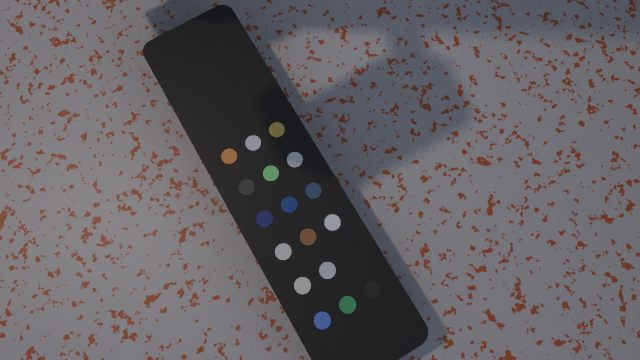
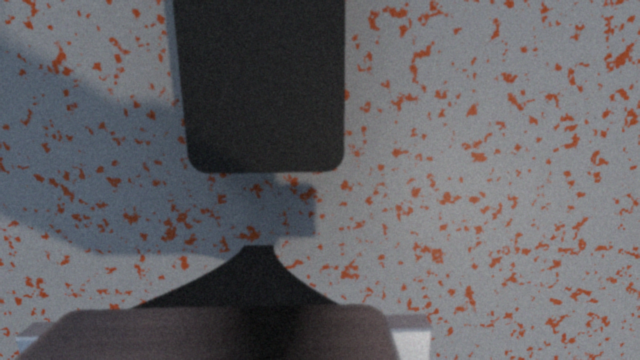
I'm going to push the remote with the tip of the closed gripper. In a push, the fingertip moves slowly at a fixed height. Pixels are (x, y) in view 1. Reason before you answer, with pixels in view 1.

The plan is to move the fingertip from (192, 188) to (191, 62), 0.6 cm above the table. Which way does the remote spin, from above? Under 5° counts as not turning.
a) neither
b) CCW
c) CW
Center of mass: (277, 185)
Looking along the push, its line passes 4.0 cm left of the center of mass.
Pushing on the left turns it clockwise.
Answer: c
